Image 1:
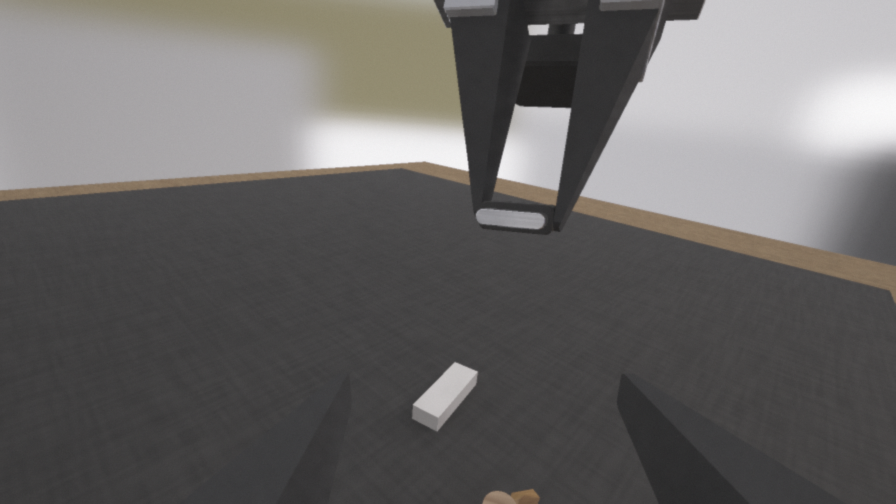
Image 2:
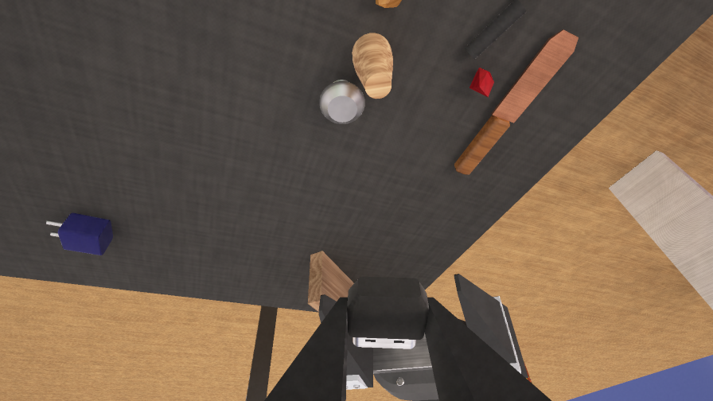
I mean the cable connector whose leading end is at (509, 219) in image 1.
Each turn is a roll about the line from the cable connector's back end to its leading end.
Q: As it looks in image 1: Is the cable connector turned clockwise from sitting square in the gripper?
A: no
